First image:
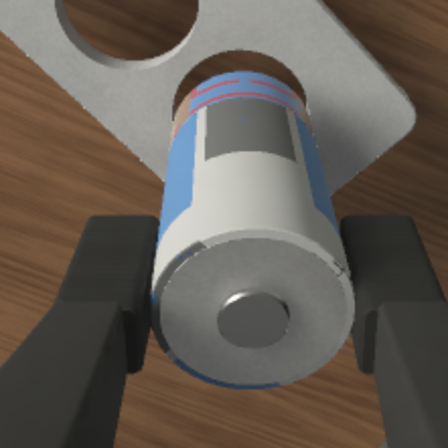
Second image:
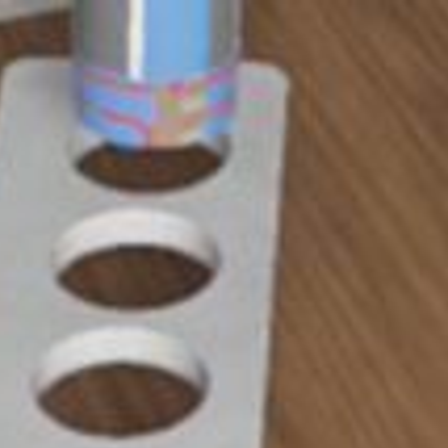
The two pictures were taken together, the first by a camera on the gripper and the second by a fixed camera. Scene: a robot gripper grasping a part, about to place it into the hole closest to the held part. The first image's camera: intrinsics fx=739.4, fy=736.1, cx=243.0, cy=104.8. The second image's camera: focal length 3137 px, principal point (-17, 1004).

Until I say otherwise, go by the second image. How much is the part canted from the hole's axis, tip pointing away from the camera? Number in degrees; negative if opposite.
-4
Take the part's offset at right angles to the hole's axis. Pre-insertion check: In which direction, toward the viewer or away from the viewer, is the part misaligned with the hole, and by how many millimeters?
Away from the viewer, 1.3 mm
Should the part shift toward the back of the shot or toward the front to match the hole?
Toward the front
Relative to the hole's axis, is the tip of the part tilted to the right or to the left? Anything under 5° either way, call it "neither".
neither
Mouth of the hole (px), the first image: (240, 115)
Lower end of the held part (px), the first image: (241, 134)
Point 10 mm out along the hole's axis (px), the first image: (239, 135)
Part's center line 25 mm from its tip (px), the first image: (246, 207)
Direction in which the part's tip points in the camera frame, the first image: [-0.03, -0.42, 0.91]
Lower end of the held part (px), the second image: (154, 108)
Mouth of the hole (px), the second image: (148, 147)
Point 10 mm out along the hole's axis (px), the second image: (148, 92)
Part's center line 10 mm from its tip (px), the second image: (155, 50)
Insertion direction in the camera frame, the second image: [0.04, 0.66, 0.75]
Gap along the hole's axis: 6.4 mm
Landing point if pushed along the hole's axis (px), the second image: (154, 142)
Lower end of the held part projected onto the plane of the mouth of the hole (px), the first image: (242, 122)
